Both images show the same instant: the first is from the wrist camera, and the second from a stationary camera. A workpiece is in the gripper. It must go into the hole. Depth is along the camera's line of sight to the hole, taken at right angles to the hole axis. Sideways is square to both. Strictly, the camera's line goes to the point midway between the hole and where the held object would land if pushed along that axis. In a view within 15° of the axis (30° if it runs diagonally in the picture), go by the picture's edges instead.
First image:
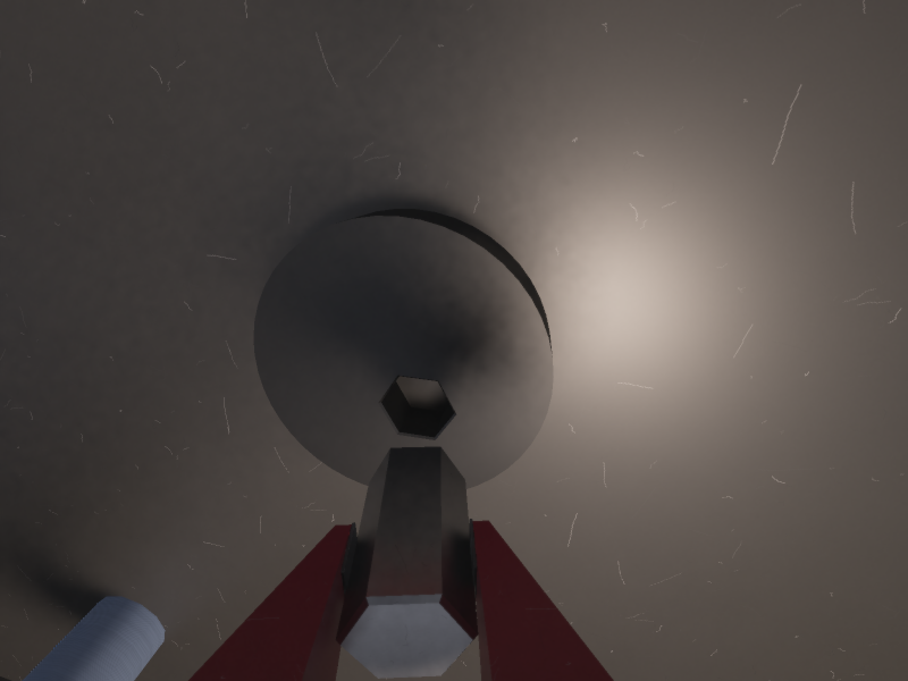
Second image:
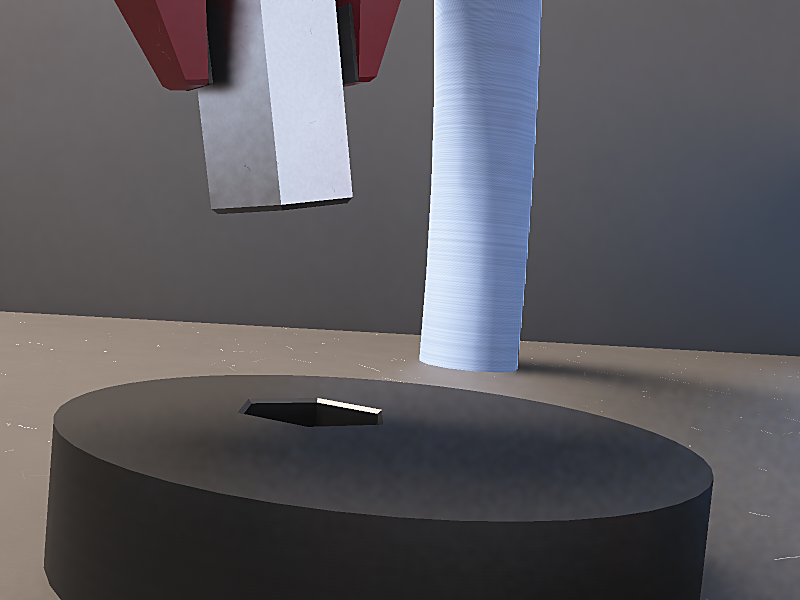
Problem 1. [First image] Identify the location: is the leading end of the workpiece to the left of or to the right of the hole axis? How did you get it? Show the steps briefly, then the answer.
Leading end at [417, 478], hole at [416, 408]
Gap along the axis ≈ 45.3 mm
Pushed straight in, it lands at [442, 410]
Its miss has a component of 24.1 px to the right
Scale that way ≈ 2.21 px/mm
Offset = 24.1 / 2.21 = 10.9 mm
So: right
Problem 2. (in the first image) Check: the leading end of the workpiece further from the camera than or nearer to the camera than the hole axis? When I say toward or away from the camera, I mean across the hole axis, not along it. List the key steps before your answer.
The first image: leading end at [417, 478], hole at [416, 408]
The second image: leading end at [284, 207], hole at [313, 411]
Let g be the gap along the axis, d the offset away from the first image's camera, and s the offset to the right in the first image
s ≈ 10.9 mm
In the first image it looks 22.1 mm out along the axis: 0.57 g + 0.82 d - 0.04 s = 22.1
In the second image it looks 43.5 mm out along the axis: 0.98 g + 0.18 d - 0.03 s = 43.5
Solving: g = 45.5 mm, d = -4.1 mm
So: nearer
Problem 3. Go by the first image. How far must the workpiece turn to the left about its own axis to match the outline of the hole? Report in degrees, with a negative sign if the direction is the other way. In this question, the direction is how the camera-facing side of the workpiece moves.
-4
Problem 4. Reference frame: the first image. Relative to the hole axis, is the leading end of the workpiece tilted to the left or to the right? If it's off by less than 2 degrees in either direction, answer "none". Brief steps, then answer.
Leading end at [417, 478]
50 mm back along its center line: [408, 619]
If it were straight, that would be at [368, 615]
The difference has a component of 38.8 px to the right
At about 4.05 px/mm, that's 38.8 / 4.05 = 9.6 mm
Its rear end leans asin(9.6 / 50) = 11° that way, so its leading end points to the left
So: left
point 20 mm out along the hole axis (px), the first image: [405, 434]
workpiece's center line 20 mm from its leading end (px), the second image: [274, 113]
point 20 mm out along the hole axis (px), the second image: [320, 324]
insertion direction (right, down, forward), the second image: [-0.09, 0.99, 0.06]
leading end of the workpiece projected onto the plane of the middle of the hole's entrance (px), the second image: [267, 412]
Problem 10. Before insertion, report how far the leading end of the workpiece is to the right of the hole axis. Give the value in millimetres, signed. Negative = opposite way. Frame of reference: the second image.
-10.1
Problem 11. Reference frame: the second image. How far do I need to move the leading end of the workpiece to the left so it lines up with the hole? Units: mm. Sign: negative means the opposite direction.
-10.1
